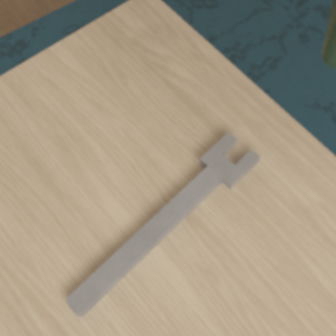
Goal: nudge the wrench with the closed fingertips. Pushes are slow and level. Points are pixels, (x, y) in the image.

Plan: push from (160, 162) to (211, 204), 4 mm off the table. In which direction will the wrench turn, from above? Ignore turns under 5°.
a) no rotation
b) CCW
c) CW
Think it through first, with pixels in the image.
In the image, it goes mostly right.
The center of mass is at (172, 214).
The push's line passes above the center of mass.
Pushing right, above the center of mass, turns it clockwise.
Answer: c
